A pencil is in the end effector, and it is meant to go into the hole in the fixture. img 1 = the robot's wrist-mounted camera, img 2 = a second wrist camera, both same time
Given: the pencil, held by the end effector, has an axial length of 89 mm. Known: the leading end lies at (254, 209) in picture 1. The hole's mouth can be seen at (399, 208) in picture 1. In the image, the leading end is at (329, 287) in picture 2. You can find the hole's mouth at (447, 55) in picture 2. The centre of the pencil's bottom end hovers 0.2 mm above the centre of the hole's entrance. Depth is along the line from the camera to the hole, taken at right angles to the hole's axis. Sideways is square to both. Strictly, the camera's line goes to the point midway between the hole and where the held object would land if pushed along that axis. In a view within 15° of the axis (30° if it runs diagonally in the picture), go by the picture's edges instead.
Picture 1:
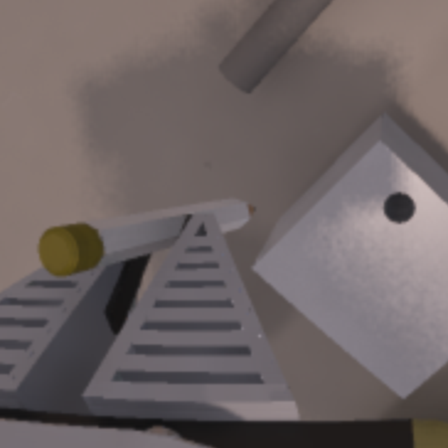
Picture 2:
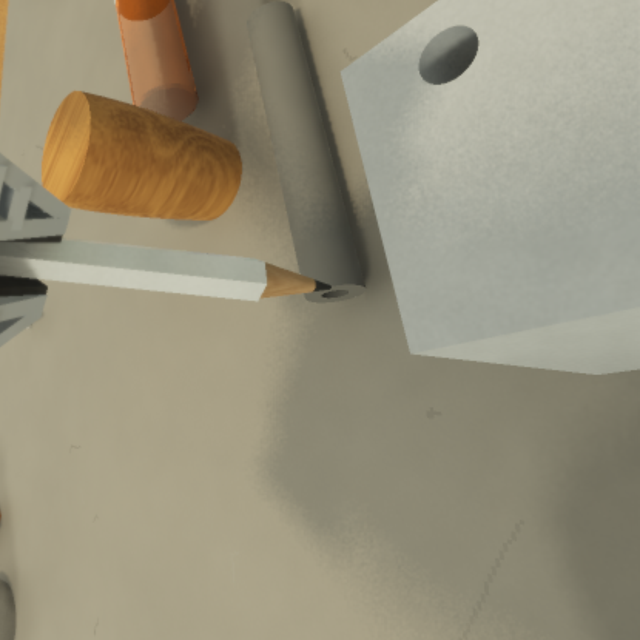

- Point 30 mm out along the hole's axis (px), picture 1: (398, 248)
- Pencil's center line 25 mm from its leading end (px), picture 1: (217, 217)
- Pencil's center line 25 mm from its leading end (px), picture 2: (184, 271)
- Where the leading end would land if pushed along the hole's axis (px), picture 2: (331, 287)
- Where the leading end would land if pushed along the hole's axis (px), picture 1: (254, 208)

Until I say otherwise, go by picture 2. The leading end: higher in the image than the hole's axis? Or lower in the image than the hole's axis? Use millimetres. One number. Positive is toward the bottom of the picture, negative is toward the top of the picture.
38

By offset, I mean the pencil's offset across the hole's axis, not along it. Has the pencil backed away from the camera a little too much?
Yes

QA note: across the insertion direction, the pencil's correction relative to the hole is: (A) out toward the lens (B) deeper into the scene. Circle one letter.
A

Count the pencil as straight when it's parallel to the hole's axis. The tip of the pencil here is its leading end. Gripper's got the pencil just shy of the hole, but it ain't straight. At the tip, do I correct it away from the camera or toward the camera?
Away

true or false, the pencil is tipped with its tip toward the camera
true

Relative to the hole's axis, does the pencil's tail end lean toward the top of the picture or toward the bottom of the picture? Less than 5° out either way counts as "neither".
Down
